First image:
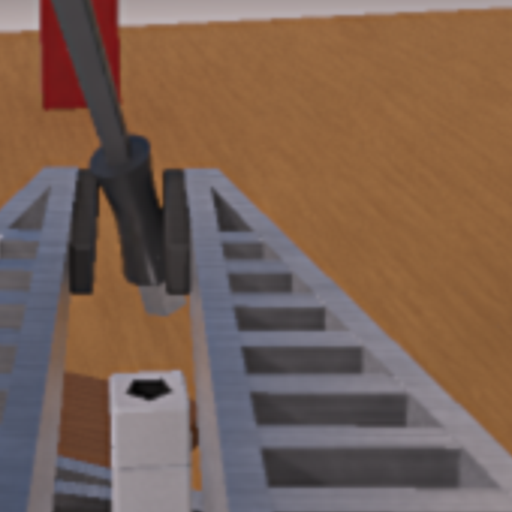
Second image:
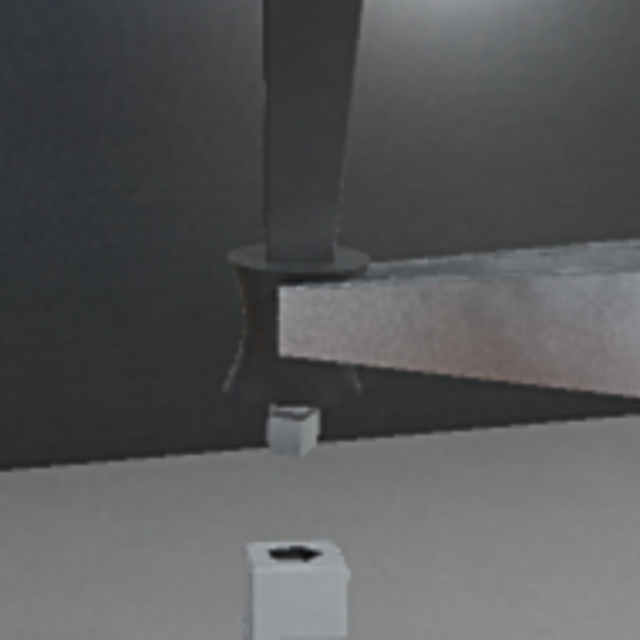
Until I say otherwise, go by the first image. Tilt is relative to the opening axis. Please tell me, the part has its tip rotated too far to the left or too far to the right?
Too far to the right.

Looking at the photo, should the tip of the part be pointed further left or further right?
It should be pointed further left.

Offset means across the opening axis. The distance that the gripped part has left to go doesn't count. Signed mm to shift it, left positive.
2.2 mm
